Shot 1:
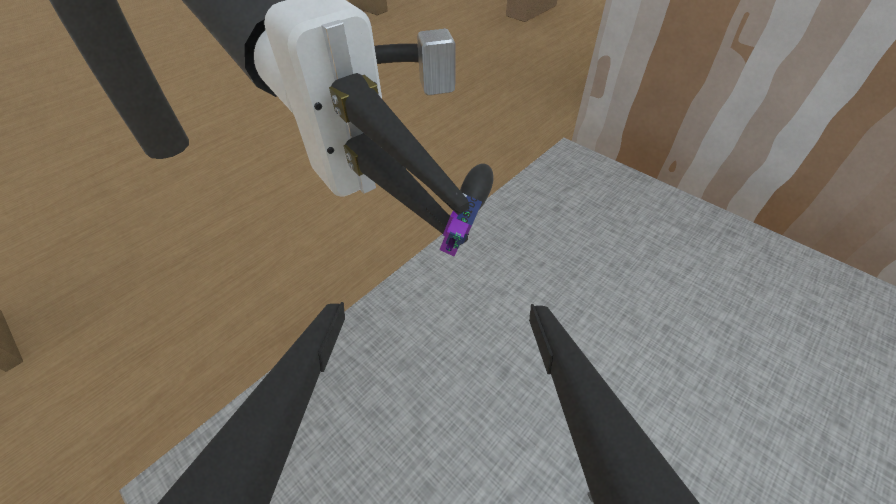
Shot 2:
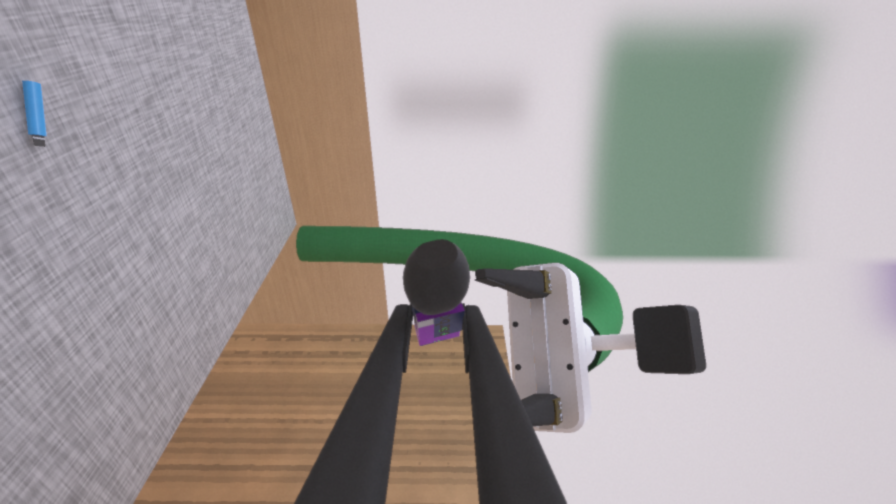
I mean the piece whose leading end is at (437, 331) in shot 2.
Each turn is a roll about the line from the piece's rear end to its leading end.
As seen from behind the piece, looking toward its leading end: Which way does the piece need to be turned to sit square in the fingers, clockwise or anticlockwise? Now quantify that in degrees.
16° clockwise
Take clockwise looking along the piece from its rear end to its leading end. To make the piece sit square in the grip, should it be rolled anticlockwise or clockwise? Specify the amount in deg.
16° clockwise
